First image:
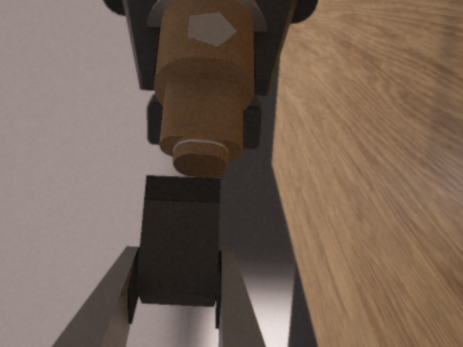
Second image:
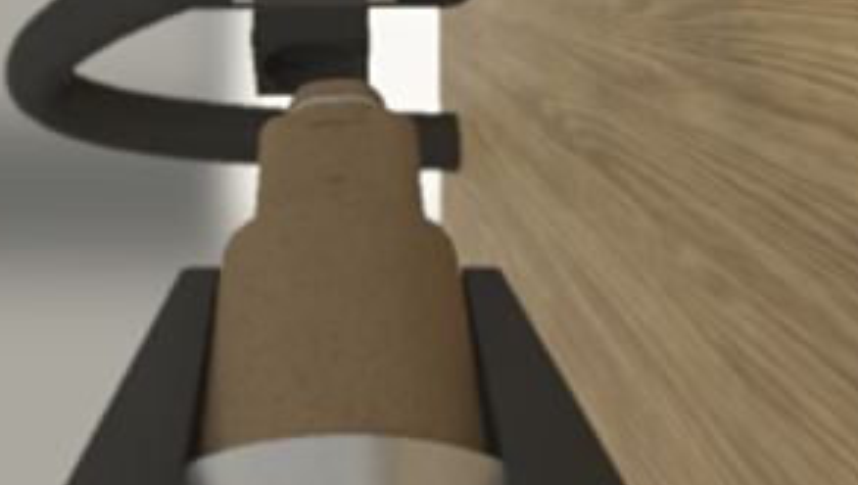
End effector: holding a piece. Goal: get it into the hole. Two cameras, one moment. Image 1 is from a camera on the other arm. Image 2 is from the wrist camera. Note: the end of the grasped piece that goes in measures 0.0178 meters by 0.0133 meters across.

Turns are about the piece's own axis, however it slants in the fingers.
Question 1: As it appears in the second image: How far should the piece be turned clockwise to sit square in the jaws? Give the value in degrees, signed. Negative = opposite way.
4.5
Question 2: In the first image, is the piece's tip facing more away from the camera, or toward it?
Toward
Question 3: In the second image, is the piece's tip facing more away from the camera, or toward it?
Away
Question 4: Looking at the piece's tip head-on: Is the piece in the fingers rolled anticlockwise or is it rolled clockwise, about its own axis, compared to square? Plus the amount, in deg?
Clockwise, 4.5°
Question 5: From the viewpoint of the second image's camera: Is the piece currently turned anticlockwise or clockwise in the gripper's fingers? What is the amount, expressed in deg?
Anticlockwise, 4.5°
